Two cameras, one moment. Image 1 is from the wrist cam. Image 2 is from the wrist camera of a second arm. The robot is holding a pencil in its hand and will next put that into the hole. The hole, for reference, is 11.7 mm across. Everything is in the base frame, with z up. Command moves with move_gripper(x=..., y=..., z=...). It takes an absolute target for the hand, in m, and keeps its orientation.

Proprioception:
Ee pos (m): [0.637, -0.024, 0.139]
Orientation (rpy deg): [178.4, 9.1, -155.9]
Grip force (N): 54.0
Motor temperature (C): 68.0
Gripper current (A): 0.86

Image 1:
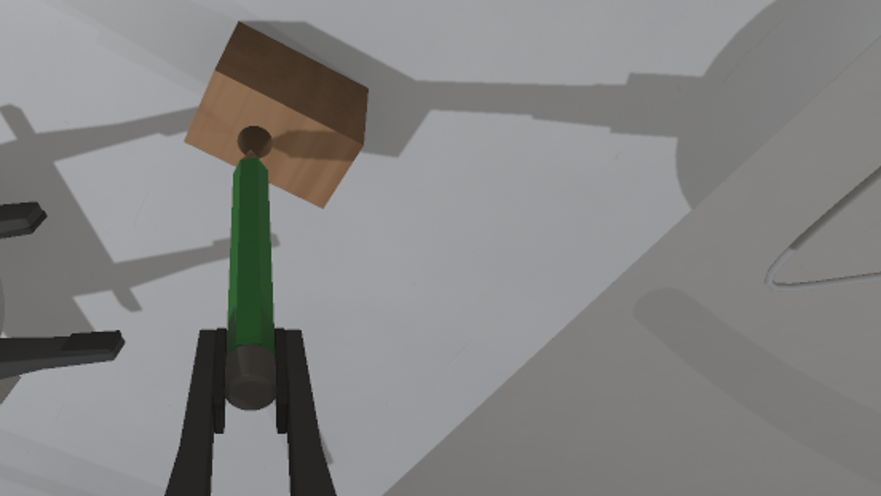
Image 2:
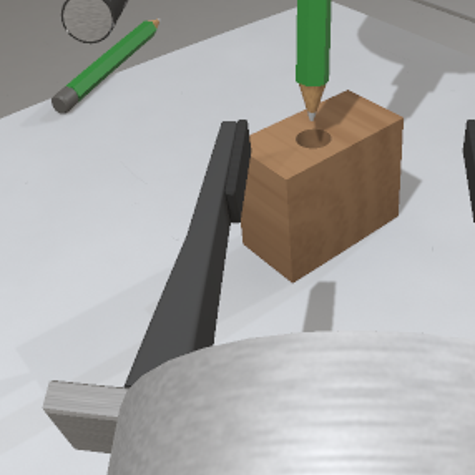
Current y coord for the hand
-0.024
